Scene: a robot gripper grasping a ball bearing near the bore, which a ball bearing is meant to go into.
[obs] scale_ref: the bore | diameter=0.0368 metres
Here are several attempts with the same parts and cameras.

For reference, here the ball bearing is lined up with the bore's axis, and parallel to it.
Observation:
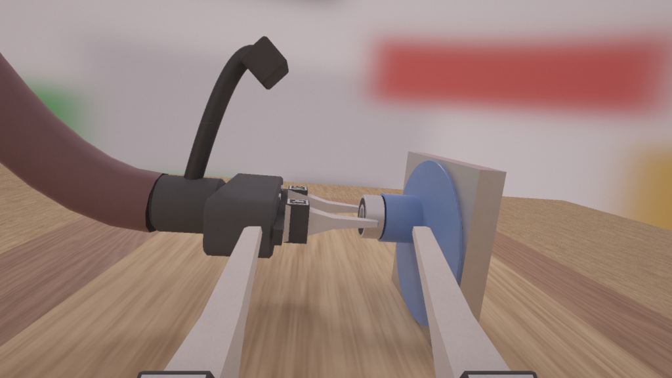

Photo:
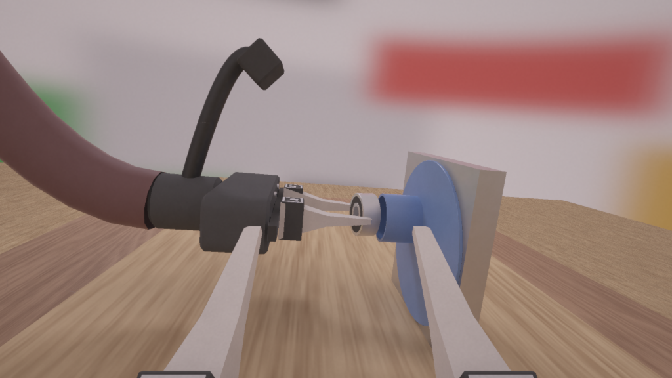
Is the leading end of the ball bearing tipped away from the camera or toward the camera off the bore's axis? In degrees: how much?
Away, 9 deg
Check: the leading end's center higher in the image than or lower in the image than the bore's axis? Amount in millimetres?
Higher, 2.0 mm
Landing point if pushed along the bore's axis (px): (378, 214)

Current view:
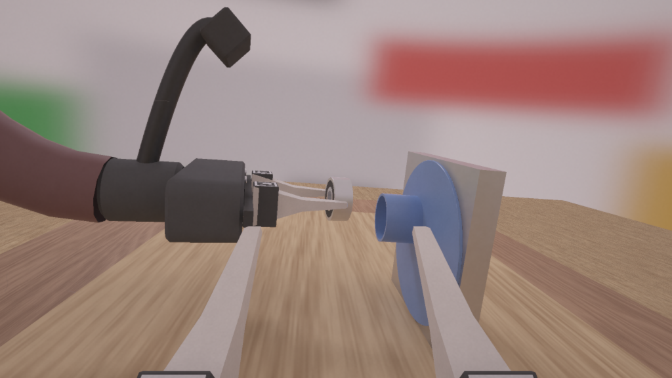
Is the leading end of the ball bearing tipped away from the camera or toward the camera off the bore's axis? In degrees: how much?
Away, 8 deg
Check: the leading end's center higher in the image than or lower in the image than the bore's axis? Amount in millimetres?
Higher, 13.1 mm
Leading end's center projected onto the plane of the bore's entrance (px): (380, 201)

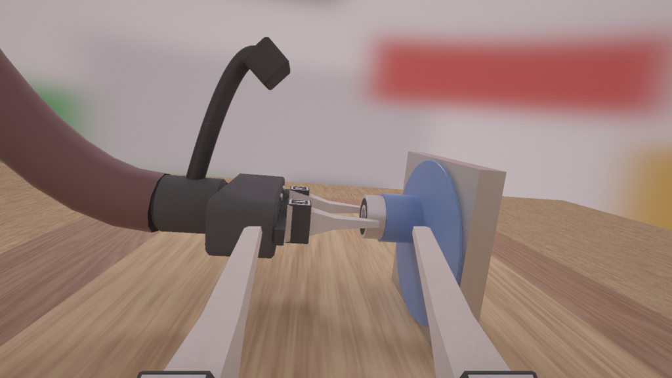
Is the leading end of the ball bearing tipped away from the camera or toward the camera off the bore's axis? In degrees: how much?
0 deg
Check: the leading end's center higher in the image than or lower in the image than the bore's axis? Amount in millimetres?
Lower, 0.1 mm
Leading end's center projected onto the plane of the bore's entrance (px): (380, 217)

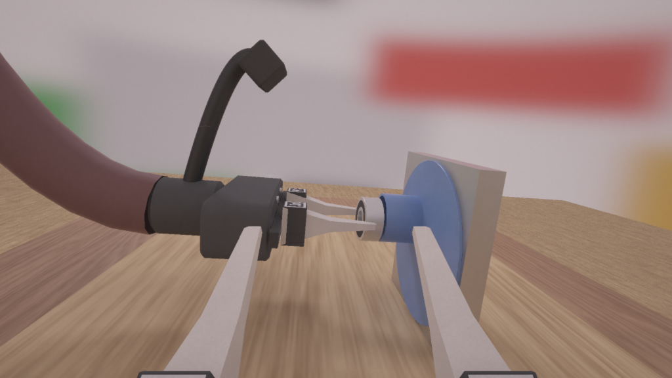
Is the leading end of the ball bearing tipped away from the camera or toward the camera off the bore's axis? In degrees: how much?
Away, 3 deg
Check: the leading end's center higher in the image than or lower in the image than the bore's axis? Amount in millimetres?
Lower, 2.1 mm
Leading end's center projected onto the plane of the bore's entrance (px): (380, 219)

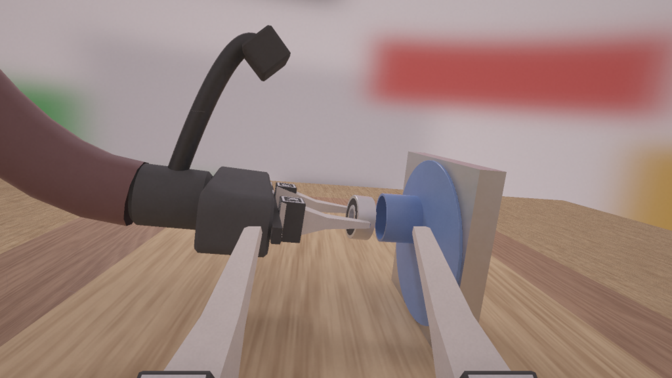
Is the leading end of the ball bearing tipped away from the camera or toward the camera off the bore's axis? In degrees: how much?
Away, 8 deg
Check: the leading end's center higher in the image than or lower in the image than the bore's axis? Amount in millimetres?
Lower, 1.5 mm
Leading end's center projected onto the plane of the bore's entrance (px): (380, 219)

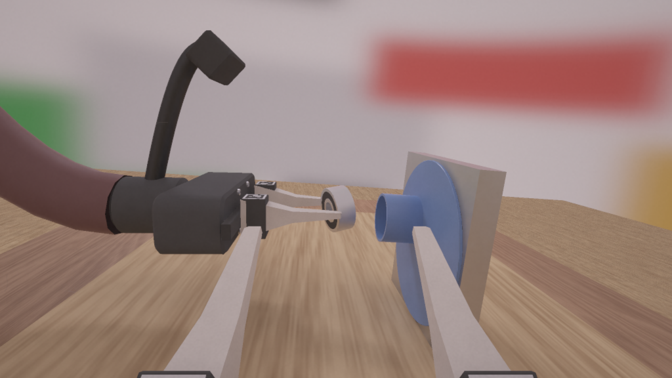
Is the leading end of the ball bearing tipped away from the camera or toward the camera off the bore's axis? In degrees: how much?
Away, 16 deg
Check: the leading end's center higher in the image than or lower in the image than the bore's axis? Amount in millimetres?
Higher, 6.7 mm
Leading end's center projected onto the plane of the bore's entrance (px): (381, 209)

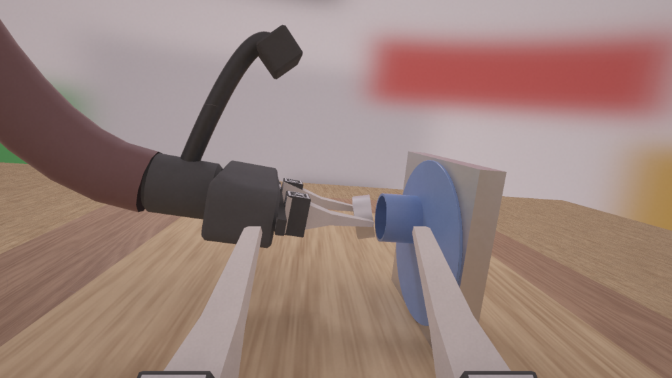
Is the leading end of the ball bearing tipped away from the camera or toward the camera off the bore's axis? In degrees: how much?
Toward, 13 deg
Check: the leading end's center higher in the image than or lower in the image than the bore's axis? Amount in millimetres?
Higher, 0.9 mm
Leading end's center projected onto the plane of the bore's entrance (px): (379, 216)
